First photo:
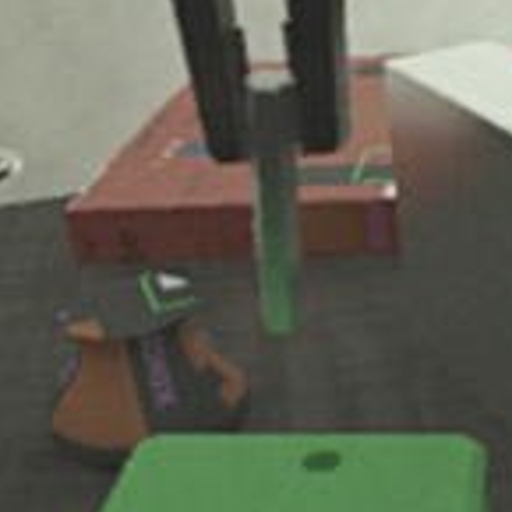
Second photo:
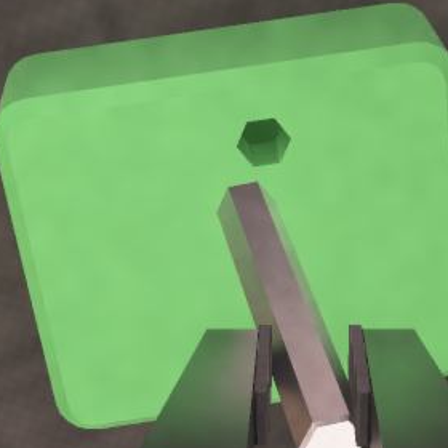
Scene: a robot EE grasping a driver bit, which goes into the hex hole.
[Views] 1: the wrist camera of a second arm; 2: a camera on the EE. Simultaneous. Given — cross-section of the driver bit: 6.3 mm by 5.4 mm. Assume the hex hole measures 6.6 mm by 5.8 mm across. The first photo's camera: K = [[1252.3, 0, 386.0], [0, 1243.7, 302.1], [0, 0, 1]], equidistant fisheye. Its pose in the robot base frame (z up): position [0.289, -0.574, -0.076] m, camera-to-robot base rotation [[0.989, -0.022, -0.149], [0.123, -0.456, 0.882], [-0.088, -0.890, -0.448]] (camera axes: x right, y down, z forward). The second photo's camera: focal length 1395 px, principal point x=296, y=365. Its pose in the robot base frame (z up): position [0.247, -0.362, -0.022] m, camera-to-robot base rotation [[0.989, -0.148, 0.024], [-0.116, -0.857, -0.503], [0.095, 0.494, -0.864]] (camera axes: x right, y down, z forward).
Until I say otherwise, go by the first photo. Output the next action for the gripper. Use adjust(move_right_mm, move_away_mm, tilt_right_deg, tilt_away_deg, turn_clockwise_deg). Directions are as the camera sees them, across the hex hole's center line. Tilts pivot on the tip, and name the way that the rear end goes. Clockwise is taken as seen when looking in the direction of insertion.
adjust(2.8, -2.9, -4, 11, 0)

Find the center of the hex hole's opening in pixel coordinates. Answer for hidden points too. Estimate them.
x=321, y=461

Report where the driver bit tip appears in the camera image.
x=282, y=322

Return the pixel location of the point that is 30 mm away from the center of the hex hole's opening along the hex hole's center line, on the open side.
x=297, y=282

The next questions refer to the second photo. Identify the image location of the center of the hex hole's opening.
x=263, y=142

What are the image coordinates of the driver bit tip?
x=245, y=204

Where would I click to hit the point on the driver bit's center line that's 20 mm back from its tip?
x=286, y=314

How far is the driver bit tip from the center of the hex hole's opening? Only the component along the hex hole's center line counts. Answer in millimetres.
22.5 mm

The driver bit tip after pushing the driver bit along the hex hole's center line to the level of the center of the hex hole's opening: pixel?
x=233, y=129

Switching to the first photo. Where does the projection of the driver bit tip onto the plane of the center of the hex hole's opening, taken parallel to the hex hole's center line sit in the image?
x=301, y=453

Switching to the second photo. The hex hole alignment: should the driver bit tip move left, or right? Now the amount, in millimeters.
Right, 3.3 mm

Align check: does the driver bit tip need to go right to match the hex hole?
Yes
